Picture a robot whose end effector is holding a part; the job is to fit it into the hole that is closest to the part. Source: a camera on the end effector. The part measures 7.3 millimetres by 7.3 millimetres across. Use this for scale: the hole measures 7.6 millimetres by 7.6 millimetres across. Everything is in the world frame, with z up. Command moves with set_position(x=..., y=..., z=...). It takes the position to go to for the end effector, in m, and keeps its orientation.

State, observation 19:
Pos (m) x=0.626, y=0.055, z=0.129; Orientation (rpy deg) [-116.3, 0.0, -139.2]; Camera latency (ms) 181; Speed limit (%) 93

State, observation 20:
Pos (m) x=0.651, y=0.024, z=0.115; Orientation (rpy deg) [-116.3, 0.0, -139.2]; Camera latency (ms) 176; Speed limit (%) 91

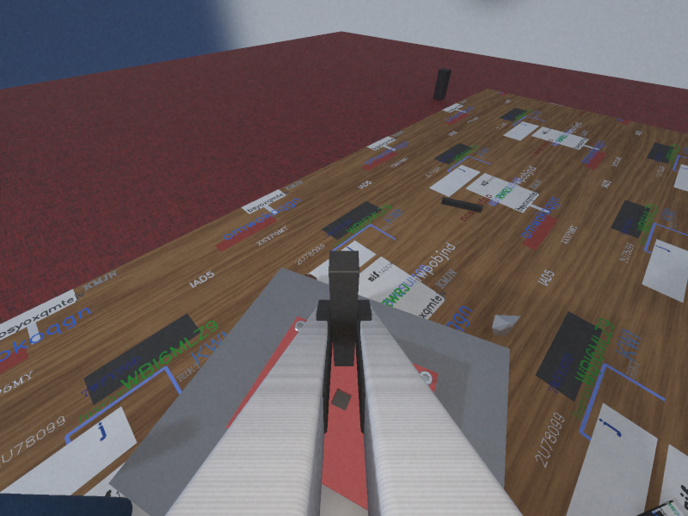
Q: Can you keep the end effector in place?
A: set_position(x=0.651, y=0.024, z=0.115)
